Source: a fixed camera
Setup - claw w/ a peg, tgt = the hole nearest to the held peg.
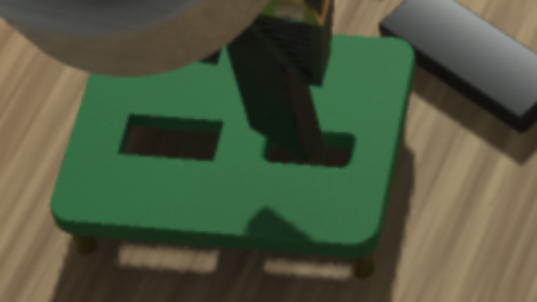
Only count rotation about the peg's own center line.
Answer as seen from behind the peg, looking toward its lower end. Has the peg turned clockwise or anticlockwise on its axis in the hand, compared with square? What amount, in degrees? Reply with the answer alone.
clockwise, 22 degrees

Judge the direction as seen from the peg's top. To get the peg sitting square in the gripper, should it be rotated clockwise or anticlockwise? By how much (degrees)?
anticlockwise, 22 degrees
